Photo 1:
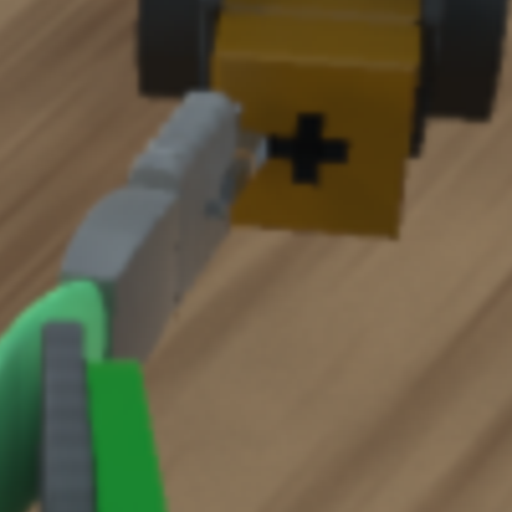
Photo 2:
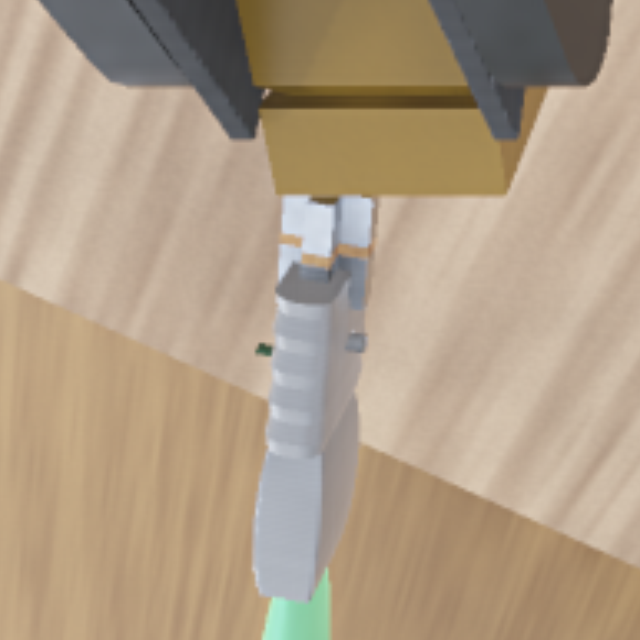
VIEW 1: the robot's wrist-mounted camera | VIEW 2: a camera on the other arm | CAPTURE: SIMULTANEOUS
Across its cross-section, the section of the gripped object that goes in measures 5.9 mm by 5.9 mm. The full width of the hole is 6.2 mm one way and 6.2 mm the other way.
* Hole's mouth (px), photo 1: (307, 149)
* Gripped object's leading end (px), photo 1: (228, 139)
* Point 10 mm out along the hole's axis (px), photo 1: (300, 215)
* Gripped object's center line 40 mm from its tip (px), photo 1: (45, 385)
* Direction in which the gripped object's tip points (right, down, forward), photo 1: [0.36, -0.47, 0.81]
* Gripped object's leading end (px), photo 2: (333, 185)
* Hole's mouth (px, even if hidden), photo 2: (420, 141)
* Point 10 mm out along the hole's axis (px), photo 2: (440, 262)
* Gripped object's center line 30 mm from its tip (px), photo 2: (303, 537)
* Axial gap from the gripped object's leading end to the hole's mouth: 2.5 mm
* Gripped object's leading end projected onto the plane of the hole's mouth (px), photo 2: (327, 154)
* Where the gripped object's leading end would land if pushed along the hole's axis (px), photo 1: (231, 123)
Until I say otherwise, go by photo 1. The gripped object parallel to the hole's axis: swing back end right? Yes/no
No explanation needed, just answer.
Yes
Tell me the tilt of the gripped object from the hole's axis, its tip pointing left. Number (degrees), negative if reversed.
-12
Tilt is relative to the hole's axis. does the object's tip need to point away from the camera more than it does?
no
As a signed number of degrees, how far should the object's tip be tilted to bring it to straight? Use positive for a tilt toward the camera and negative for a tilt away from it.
+4°
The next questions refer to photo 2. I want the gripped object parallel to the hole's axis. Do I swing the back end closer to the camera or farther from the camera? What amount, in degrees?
Farther, 1°
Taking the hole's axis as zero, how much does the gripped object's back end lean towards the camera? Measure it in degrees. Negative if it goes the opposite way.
+1
